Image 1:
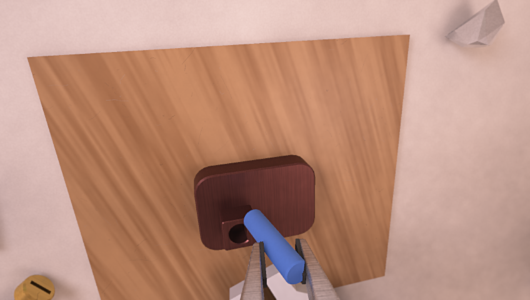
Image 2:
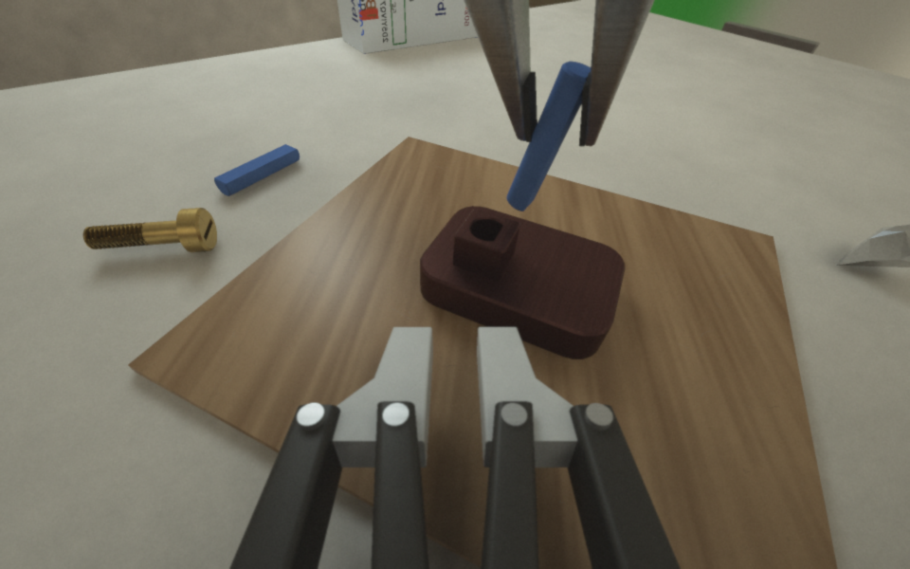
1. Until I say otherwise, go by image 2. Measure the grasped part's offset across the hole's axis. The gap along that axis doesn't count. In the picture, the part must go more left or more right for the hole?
More left
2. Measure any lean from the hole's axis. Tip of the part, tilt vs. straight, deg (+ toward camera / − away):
-2°
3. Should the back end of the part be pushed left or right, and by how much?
Left, 11°
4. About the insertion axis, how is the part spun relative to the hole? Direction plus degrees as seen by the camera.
CW 8°
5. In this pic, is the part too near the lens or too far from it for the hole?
Too far
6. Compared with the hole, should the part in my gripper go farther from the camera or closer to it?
It should go closer to the camera.
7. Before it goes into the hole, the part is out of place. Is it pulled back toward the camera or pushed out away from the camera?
Pushed out
